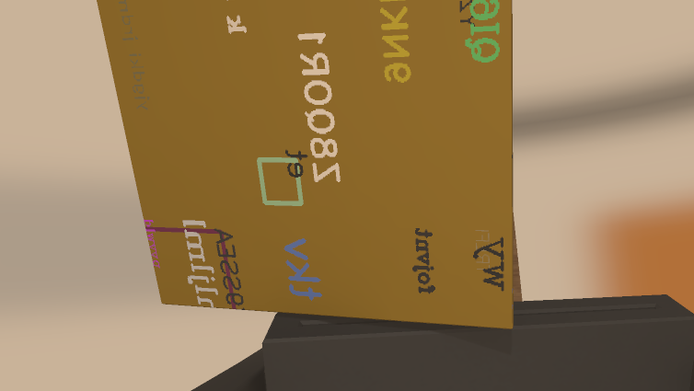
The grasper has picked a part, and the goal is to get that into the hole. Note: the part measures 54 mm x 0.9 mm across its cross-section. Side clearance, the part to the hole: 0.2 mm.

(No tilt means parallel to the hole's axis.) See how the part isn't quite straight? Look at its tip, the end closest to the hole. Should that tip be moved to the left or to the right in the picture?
Left
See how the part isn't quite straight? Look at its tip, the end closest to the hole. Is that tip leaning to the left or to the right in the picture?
Right
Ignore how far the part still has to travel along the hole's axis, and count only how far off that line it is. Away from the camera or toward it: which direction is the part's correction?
Away from the camera.
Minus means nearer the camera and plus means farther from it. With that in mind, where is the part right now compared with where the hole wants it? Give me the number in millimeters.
-1 mm
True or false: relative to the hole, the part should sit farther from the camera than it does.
True
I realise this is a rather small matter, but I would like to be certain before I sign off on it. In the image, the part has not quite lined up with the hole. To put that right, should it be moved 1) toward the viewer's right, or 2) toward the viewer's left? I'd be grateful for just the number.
1
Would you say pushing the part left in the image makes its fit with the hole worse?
Yes
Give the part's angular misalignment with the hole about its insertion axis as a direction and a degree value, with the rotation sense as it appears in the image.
clockwise 22 deg
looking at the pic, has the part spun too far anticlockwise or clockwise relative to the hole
clockwise
